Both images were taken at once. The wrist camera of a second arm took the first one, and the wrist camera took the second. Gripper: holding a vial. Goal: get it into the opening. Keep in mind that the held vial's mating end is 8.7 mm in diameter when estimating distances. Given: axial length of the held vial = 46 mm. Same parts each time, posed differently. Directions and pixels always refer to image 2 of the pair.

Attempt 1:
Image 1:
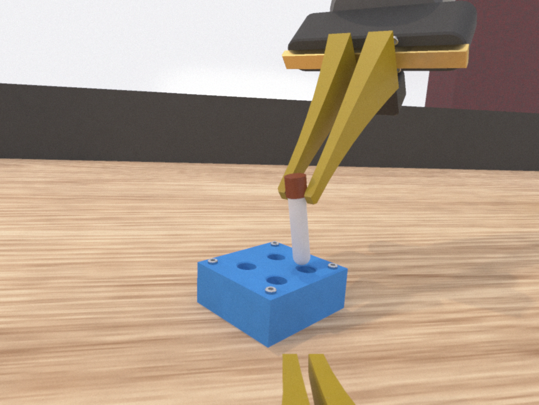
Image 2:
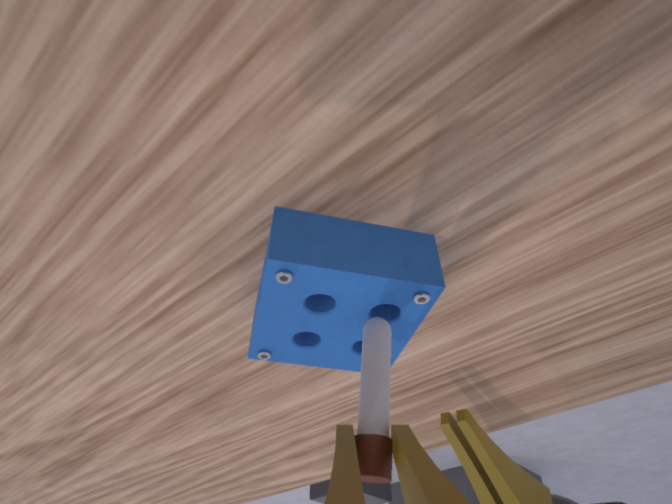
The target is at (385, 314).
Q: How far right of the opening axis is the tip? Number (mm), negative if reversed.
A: -3
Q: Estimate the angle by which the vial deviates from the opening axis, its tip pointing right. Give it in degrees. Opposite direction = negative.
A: 6
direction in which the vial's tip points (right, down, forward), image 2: [0.09, -0.82, 0.57]

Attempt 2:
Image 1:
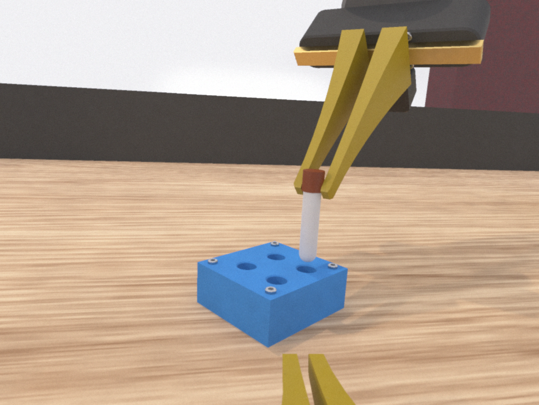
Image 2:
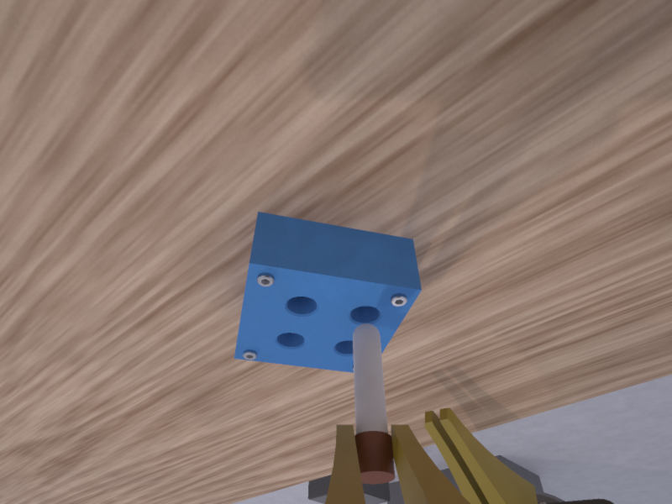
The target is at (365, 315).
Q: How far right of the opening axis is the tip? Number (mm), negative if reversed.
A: 0
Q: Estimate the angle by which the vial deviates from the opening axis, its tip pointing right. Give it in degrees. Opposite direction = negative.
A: 0
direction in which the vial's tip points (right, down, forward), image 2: [0.00, -0.73, 0.68]

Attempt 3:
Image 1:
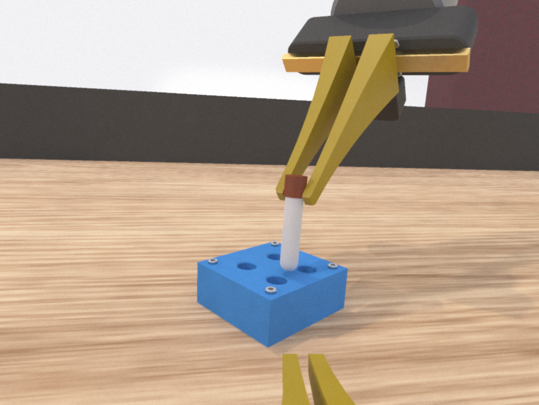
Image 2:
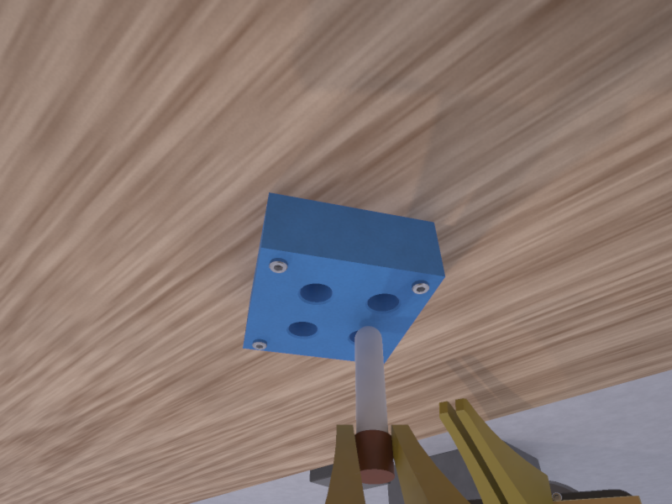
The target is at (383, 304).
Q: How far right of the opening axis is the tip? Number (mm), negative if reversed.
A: -5
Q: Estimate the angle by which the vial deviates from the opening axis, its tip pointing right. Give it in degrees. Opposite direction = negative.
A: 1
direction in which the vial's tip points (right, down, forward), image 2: [0.02, -0.70, 0.71]
